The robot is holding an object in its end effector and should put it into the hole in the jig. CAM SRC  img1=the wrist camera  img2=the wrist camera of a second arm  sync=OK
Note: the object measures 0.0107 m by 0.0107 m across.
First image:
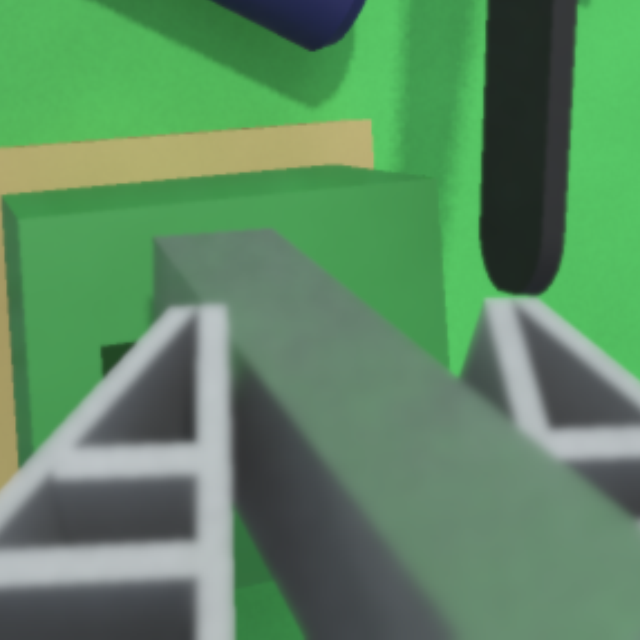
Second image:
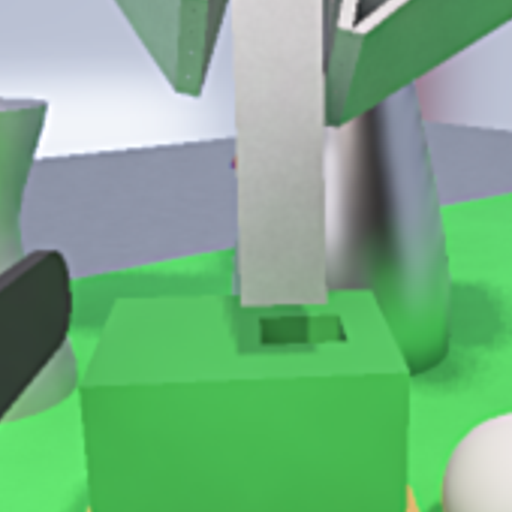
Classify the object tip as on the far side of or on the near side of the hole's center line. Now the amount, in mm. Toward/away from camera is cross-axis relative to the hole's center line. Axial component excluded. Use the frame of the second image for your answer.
11.4 mm to the near side
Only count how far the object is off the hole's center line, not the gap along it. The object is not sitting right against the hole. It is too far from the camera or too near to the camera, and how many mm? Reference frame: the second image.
Too near to the camera, by 11.4 mm.
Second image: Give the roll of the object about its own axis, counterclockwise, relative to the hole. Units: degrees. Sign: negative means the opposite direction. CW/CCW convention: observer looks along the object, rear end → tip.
-2
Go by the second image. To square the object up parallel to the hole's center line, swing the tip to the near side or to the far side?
Far side
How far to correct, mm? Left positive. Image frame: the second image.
-2.5 mm
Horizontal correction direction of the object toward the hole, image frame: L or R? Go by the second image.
R
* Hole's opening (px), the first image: (169, 401)
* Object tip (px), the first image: (213, 291)
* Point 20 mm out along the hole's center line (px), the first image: (219, 465)
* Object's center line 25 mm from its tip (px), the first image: (299, 395)
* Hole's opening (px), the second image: (301, 329)
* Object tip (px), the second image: (283, 297)
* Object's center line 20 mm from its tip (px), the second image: (279, 142)
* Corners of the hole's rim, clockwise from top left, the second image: (259, 317), (339, 314), (348, 341), (261, 345)
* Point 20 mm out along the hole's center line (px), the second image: (299, 193)
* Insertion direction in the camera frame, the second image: [0.00, 0.95, 0.30]
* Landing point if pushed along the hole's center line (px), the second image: (285, 357)
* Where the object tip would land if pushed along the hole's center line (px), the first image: (193, 278)
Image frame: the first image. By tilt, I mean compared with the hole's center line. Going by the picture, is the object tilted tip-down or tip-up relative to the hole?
tip-up
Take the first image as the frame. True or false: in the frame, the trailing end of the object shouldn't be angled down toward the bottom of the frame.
True
